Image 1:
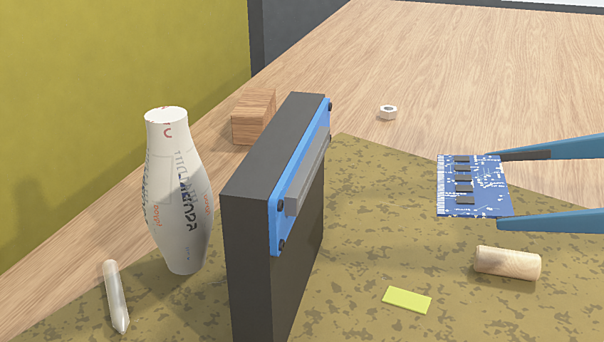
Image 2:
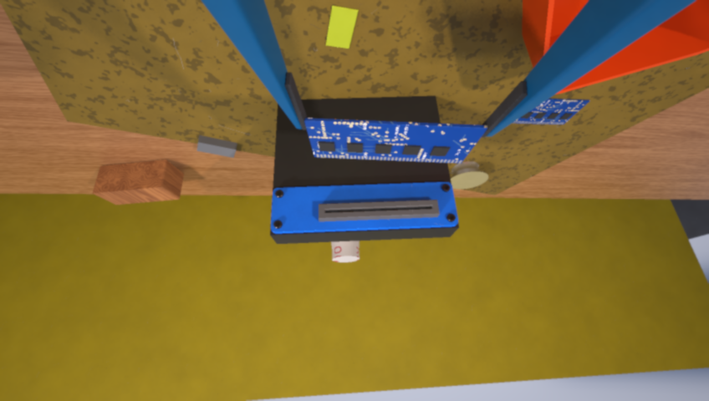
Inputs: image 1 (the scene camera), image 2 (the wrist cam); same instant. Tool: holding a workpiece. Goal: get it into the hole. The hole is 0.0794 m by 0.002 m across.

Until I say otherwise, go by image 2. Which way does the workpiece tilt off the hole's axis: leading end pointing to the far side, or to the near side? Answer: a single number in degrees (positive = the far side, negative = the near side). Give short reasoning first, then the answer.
If it were straight, the workpiece would be seen about 31° from end-on
It's seen about 25° from end-on
Its back end leans 31 - 25 = 6° to the near side, so its leading end points to the far side
So: +6
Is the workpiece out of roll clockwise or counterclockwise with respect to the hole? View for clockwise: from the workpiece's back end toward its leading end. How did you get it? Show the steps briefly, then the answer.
Across its leading end, its midline runs from (317, 156) to (457, 162)
Matched to the hole, that would run from (317, 162) to (457, 156)
So it's rolled about 5° clockwise
So: Clockwise
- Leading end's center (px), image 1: (436, 182)
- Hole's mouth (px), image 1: (315, 167)
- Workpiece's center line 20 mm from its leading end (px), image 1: (473, 182)
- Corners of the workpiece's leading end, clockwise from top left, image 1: (437, 155), (436, 212), (436, 214), (437, 158)
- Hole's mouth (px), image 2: (378, 208)
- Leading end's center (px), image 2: (387, 159)
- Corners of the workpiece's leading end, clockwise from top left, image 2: (318, 154), (457, 160), (457, 163), (317, 157)
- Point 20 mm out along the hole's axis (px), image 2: (381, 198)
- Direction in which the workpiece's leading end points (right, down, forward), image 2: [0.00, 0.30, 0.95]
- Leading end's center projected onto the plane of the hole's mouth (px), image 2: (377, 207)
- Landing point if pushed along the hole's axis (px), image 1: (315, 168)
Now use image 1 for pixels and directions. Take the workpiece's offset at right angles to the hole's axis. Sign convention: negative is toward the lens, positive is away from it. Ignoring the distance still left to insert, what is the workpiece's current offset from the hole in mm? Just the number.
1.4
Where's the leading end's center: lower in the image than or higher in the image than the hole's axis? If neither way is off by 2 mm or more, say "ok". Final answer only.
ok
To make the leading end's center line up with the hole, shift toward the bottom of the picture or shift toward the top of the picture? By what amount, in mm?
0.7 mm up
